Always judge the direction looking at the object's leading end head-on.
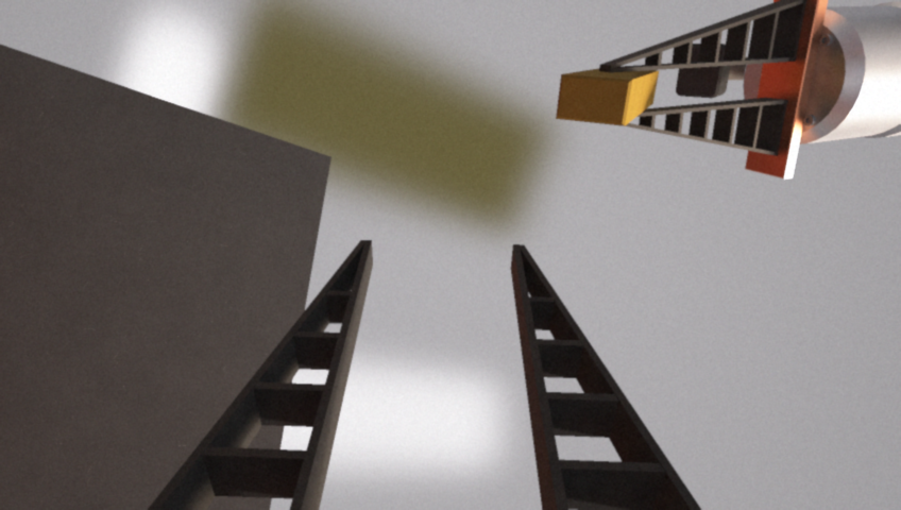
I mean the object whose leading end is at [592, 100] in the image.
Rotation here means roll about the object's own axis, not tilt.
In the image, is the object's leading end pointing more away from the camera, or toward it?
toward
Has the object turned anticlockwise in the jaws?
no
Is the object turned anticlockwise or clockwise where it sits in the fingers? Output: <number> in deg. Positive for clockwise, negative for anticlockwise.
4
